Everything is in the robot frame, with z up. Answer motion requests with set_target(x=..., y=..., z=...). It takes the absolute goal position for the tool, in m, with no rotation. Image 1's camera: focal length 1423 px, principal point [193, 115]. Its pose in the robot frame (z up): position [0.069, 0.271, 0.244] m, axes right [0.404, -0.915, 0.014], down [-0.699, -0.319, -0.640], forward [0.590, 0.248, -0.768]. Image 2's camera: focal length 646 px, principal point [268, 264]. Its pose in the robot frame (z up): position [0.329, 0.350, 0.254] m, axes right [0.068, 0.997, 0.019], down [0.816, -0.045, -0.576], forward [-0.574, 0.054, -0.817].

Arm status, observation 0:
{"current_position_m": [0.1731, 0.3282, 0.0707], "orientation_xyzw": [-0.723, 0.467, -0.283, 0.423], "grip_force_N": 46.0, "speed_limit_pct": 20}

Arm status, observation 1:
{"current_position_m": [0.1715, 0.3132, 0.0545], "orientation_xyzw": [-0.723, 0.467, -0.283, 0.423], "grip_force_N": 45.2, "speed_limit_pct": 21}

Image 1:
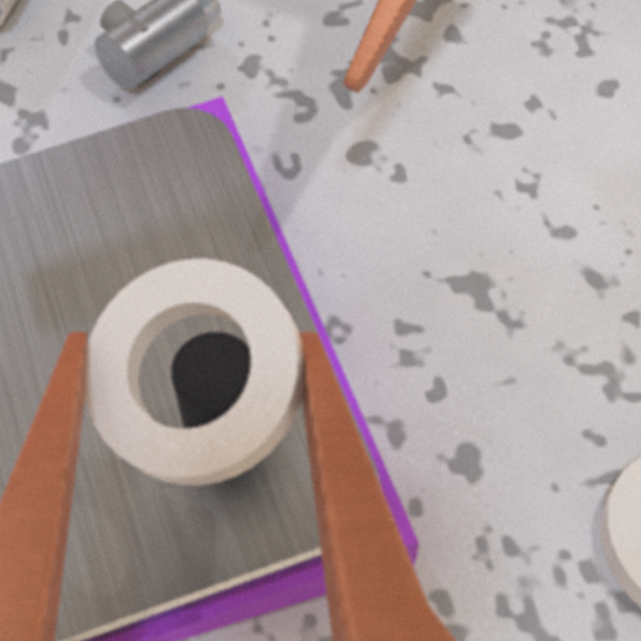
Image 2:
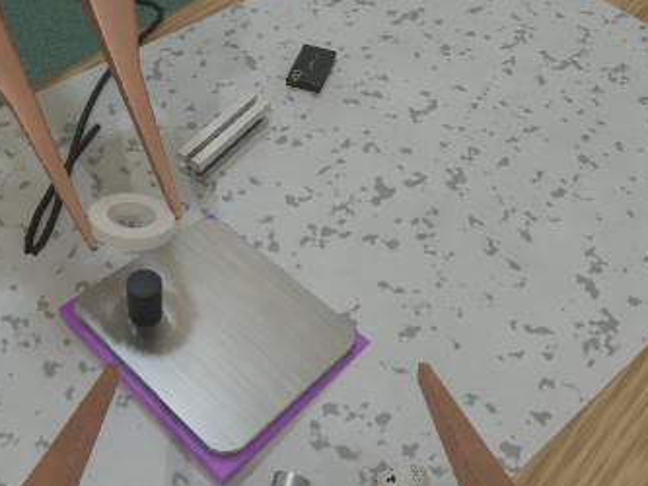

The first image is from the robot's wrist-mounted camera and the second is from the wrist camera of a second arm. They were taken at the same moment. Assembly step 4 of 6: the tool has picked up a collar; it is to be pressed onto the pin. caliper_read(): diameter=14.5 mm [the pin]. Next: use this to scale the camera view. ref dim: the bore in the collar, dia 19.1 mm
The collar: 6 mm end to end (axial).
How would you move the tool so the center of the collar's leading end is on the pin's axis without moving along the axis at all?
set_target(x=0.1825, y=0.3177, z=0.0550)
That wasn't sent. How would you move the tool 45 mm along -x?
set_target(x=0.1265, y=0.3132, z=0.0545)
